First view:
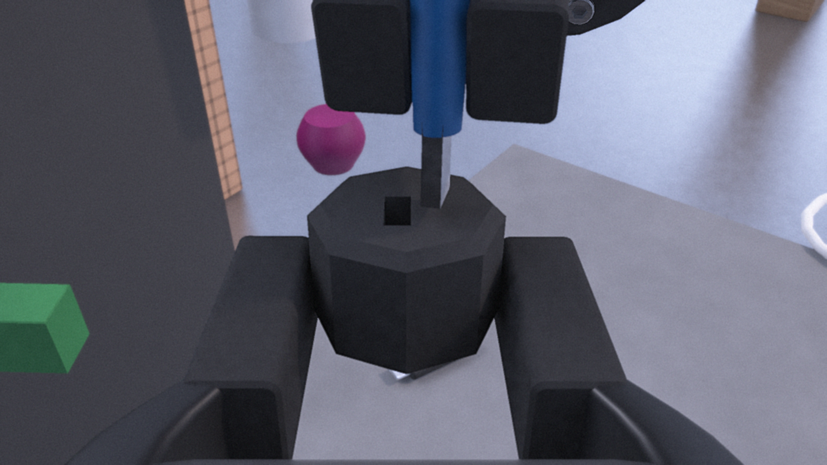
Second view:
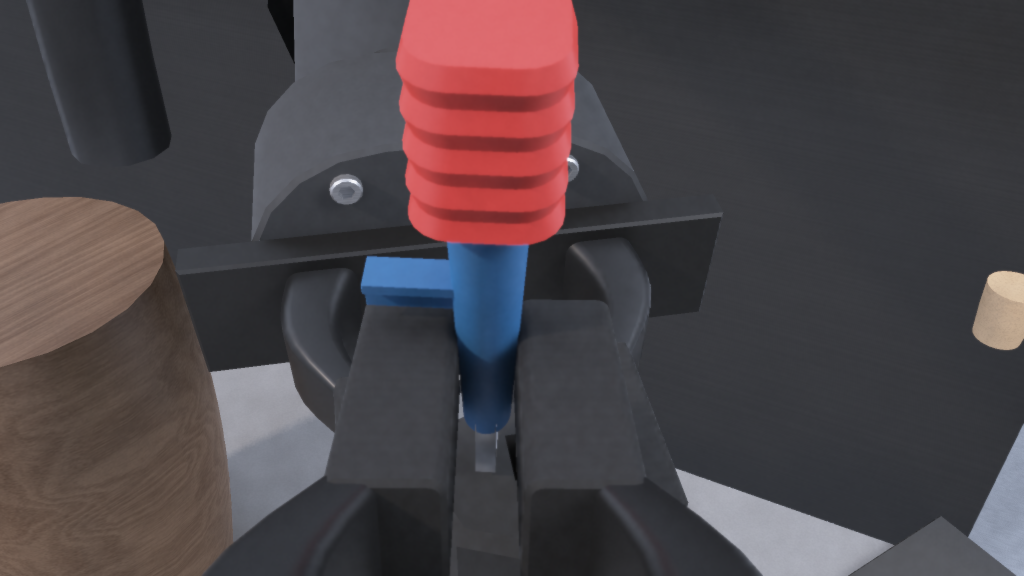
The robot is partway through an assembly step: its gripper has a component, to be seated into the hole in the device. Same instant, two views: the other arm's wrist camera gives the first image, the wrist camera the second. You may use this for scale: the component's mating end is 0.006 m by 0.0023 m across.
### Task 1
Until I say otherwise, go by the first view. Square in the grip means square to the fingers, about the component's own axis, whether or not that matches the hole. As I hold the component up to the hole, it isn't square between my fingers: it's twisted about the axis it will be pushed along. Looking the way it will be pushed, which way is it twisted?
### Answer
Clockwise
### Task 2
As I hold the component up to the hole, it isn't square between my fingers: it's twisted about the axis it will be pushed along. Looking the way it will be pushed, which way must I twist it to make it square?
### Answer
Counterclockwise
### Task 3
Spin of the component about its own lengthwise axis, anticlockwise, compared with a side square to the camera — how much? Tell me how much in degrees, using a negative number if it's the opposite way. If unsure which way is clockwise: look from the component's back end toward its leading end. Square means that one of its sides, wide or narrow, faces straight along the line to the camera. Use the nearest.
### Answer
-10.1
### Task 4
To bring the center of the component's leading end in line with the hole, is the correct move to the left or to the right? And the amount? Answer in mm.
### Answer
4 mm left
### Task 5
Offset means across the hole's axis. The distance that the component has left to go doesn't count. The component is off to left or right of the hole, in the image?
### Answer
Right
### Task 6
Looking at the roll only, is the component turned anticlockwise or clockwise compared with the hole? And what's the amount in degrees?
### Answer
12.8° clockwise
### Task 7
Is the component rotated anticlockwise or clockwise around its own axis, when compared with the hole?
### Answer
clockwise
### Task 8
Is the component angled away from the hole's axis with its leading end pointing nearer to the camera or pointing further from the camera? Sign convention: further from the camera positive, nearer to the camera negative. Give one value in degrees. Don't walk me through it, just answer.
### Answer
-4.5
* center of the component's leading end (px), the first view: (435, 197)
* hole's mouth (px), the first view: (397, 210)
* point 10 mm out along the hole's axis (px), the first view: (397, 132)
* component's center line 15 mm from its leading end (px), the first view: (439, 69)
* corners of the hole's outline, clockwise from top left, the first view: (384, 196), (410, 196), (411, 225), (383, 225)
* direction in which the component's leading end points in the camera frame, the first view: [-0.01, 0.89, 0.46]
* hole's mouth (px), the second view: (522, 455)
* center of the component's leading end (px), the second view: (486, 451)
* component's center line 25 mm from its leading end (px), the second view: (487, 312)
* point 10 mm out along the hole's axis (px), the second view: (524, 402)
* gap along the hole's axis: 2 mm
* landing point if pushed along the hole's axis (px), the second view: (486, 460)
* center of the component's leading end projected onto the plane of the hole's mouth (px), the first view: (434, 210)
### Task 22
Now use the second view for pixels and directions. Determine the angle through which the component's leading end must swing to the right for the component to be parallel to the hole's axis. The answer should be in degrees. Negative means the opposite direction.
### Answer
0.5
